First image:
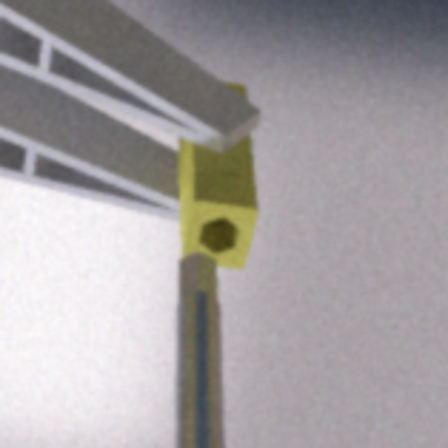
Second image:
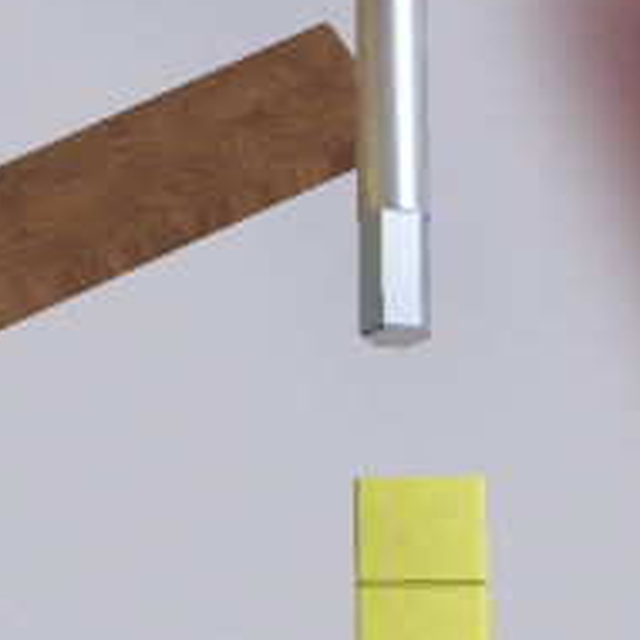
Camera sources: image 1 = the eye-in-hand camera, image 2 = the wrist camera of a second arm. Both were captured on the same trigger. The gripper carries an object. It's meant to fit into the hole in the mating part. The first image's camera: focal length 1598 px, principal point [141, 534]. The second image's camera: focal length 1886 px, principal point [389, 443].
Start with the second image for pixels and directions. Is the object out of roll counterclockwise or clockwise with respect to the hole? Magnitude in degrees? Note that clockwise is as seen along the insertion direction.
12 degrees counterclockwise
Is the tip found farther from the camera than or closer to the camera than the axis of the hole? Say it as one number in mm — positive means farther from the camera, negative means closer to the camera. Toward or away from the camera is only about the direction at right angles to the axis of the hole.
-3.6
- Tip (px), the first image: [198, 267]
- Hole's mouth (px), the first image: [219, 235]
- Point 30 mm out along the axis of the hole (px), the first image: [226, 363]
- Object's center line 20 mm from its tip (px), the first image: [198, 355]
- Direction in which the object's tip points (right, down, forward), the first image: [0.02, -0.67, 0.74]
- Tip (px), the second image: [395, 338]
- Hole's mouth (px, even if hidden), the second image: [419, 492]
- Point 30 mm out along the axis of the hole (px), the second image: [414, 147]
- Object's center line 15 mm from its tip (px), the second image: [393, 164]
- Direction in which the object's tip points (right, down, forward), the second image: [0.01, 0.96, -0.27]
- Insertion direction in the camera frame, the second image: [0.01, 0.96, -0.28]
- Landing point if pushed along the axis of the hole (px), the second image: [397, 480]
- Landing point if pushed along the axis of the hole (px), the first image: [196, 221]
